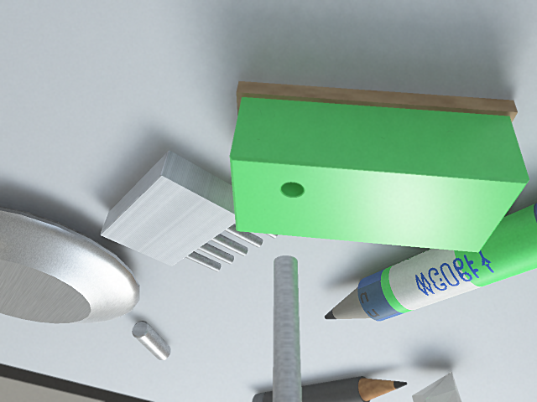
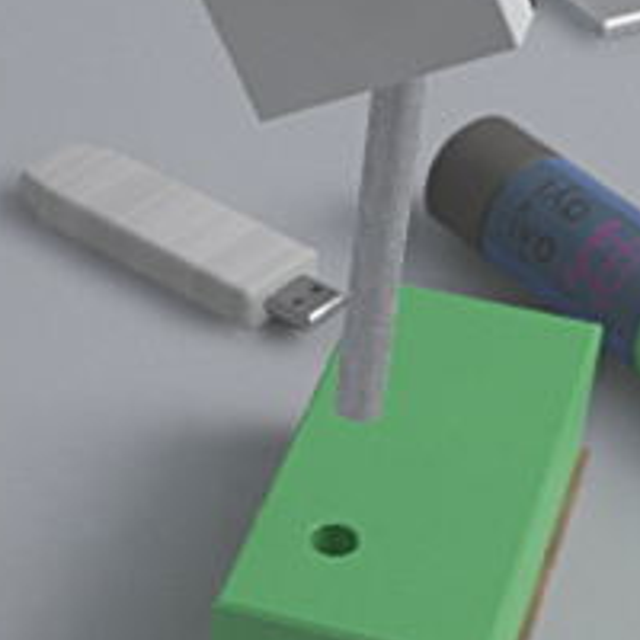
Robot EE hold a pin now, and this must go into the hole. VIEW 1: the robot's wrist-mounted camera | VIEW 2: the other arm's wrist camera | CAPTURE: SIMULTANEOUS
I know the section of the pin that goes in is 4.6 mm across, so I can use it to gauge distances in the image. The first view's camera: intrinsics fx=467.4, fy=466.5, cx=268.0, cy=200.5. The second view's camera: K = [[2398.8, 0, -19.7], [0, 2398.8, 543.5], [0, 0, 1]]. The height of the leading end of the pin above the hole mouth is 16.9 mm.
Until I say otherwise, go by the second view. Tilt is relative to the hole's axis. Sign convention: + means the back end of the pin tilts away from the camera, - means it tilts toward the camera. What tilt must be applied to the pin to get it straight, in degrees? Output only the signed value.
-5

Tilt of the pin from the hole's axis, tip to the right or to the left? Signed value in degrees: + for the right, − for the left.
-1
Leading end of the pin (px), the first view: (285, 261)
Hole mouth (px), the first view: (292, 190)
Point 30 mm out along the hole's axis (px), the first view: (280, 324)
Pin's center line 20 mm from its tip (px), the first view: (286, 367)
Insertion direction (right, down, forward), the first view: [0.10, -0.79, 0.61]
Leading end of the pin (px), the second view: (358, 408)
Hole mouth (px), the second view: (333, 538)
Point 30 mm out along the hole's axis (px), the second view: (360, 292)
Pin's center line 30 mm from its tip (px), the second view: (394, 121)
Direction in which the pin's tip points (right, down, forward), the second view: [-0.01, 0.80, 0.60]
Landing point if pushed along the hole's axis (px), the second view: (343, 541)
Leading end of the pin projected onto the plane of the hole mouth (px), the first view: (291, 192)
